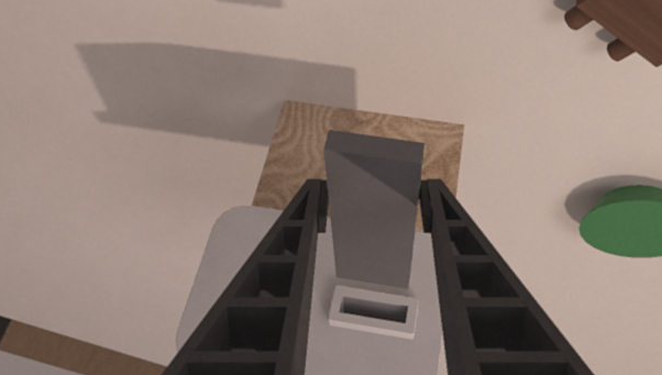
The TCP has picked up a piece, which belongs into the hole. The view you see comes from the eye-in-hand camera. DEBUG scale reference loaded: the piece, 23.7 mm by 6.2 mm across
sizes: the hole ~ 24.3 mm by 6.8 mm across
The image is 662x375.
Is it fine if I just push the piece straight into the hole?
Yes. It's lined up and straight, so push it straight in.
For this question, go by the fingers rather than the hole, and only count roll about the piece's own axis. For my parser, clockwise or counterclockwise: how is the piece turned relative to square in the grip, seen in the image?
clockwise
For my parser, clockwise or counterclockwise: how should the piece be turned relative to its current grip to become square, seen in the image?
counterclockwise
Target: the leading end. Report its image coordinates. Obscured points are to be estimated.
(373, 274)
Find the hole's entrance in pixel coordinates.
(373, 309)
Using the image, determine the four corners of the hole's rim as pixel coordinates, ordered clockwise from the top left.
(342, 294), (408, 305), (405, 323), (339, 312)
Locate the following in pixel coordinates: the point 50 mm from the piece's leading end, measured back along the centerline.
(374, 196)
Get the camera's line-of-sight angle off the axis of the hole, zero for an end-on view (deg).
21°
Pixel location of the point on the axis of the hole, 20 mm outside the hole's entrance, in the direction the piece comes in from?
(374, 286)
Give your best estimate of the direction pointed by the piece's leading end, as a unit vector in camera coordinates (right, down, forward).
[0.00, 0.58, 0.81]
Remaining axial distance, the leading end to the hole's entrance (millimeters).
29.6 mm
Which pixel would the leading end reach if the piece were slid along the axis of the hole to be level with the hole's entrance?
(373, 308)
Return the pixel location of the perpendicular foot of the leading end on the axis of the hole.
(374, 274)
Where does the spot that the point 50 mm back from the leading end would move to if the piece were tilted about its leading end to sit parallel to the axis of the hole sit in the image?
(374, 196)
